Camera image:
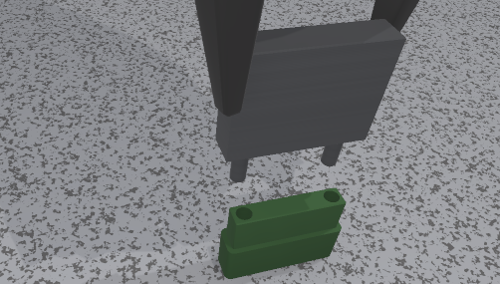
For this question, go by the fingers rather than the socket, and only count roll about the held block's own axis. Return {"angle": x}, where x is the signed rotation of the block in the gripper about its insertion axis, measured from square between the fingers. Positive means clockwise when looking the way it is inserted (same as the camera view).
{"angle": 17}

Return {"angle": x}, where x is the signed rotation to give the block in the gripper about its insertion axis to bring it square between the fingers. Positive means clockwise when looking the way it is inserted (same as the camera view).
{"angle": -17}

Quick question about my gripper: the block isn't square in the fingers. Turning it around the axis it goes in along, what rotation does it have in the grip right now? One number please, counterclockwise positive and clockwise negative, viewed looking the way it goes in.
-17°

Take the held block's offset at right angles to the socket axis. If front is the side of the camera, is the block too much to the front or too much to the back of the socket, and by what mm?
Too much to the back, 4.4 mm.

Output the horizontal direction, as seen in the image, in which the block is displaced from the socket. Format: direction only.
left
